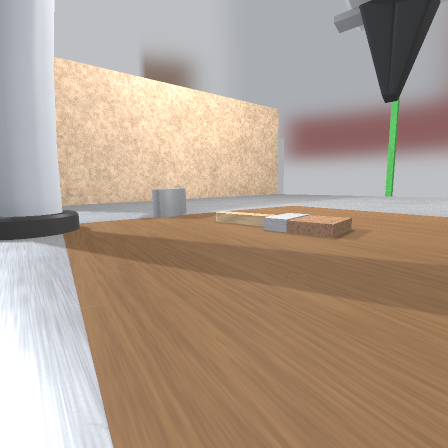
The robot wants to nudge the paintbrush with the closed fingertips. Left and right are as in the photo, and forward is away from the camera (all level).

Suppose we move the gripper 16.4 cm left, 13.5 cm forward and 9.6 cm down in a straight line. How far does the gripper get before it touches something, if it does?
All the way
